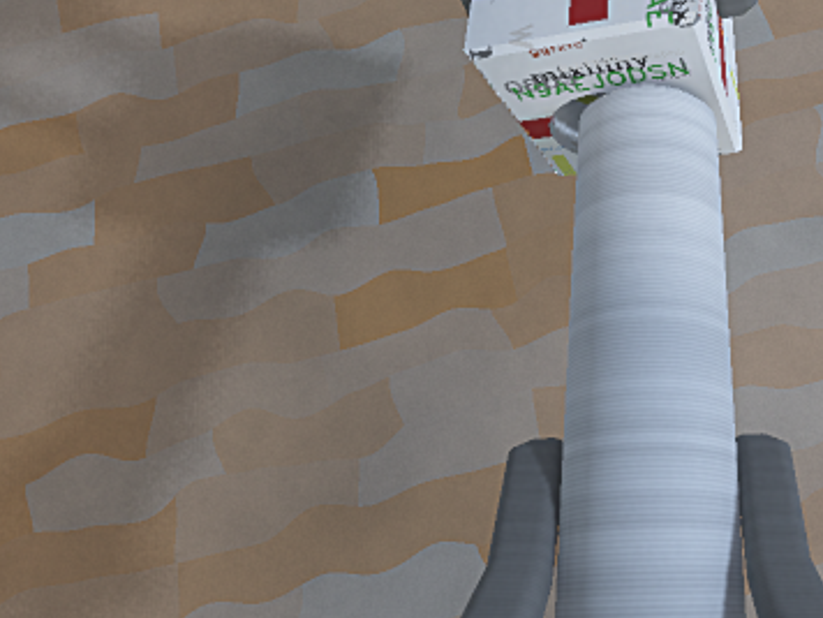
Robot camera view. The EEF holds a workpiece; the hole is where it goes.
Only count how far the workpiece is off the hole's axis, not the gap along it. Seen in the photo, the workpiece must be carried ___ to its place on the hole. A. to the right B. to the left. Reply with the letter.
B

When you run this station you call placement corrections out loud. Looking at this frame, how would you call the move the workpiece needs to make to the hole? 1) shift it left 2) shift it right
1

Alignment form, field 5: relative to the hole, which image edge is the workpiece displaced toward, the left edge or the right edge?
Right edge

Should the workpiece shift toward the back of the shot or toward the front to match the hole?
Toward the back

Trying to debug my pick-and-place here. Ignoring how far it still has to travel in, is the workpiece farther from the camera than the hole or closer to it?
Closer

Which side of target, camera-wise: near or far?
Near.
